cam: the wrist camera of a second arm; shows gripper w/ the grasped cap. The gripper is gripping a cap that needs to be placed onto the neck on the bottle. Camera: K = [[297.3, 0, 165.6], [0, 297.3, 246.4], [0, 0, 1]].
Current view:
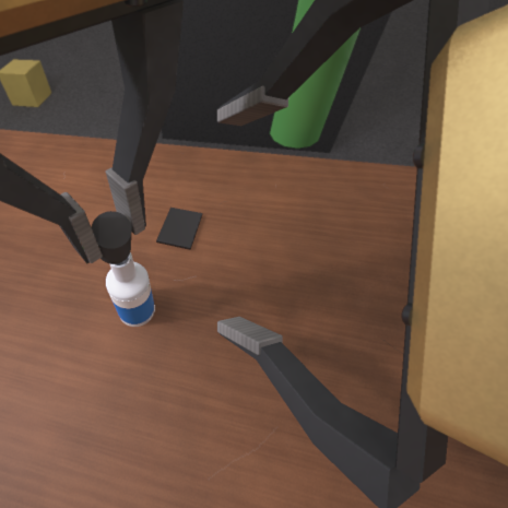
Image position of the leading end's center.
[113, 248]
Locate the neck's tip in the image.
[120, 257]
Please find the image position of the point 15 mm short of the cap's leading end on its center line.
[112, 237]
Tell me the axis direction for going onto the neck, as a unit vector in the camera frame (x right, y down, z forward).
[0.06, 0.60, 0.79]
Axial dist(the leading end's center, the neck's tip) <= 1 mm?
No
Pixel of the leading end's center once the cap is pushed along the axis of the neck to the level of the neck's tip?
[117, 259]
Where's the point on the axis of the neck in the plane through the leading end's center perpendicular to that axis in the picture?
[116, 246]
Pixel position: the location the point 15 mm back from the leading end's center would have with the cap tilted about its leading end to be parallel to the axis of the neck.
[107, 228]
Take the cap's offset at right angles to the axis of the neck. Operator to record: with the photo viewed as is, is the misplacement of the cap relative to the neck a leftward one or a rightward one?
Leftward
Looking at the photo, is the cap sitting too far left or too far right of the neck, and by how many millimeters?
Too far left, 1.4 mm
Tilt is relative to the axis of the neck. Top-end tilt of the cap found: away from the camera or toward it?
The top end is tilted 21° toward the camera.
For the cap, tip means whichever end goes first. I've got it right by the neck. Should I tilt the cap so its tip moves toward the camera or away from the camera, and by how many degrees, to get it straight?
Tip toward the camera, 21°
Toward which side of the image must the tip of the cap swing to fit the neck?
Right
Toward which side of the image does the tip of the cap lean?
Left
